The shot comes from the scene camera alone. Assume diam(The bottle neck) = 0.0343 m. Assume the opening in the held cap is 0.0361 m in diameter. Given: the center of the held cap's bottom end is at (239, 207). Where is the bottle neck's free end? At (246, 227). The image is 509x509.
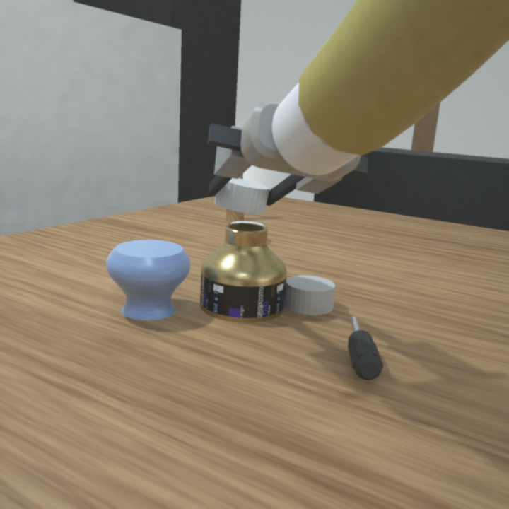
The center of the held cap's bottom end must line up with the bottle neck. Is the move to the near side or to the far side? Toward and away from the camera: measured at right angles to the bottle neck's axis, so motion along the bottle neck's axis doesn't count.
Near side
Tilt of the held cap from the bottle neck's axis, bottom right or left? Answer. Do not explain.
Left
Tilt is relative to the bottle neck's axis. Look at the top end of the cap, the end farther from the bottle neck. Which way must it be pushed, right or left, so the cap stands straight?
Left
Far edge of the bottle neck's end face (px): (246, 222)
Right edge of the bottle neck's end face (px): (266, 228)
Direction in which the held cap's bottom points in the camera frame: [-0.22, 0.94, 0.26]
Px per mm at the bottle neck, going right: 1.2
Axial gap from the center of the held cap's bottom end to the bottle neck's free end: 13.6 mm
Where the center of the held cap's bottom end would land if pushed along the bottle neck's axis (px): (238, 223)
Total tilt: 9°
